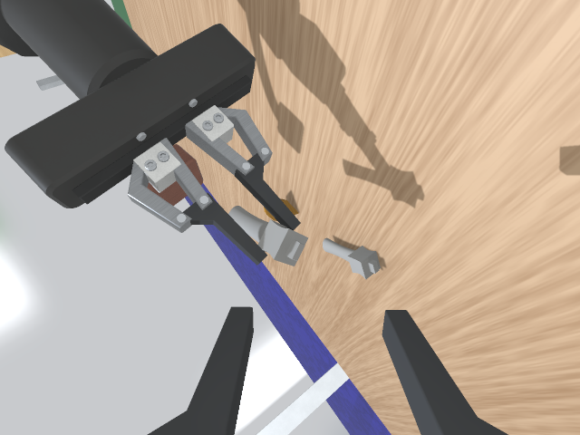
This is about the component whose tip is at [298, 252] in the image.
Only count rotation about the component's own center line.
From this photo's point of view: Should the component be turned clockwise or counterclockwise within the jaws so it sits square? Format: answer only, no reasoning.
Clockwise
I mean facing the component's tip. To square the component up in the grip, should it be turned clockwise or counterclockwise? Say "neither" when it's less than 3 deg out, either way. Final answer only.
Clockwise
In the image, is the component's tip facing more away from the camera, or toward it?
Toward
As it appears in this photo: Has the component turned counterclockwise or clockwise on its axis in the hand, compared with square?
Counterclockwise
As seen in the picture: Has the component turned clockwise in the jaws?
No
